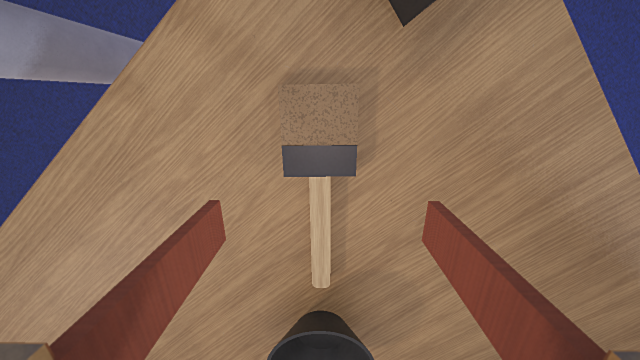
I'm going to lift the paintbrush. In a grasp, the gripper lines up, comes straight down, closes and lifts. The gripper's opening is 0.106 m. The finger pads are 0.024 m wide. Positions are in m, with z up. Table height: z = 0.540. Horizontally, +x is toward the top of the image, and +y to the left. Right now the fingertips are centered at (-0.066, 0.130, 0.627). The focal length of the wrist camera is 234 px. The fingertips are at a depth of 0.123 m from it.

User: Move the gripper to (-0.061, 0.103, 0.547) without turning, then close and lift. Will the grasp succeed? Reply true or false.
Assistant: false

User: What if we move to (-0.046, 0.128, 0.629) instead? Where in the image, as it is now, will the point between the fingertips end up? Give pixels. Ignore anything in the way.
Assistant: (326, 186)

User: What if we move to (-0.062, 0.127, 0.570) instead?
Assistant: (327, 177)

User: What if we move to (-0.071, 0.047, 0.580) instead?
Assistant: (438, 194)

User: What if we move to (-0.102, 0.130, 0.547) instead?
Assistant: (323, 211)

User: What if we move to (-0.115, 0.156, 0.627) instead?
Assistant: (279, 292)

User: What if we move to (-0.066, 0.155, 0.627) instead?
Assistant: (275, 220)

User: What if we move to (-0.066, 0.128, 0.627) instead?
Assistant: (326, 221)

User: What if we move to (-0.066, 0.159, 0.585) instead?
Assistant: (281, 190)
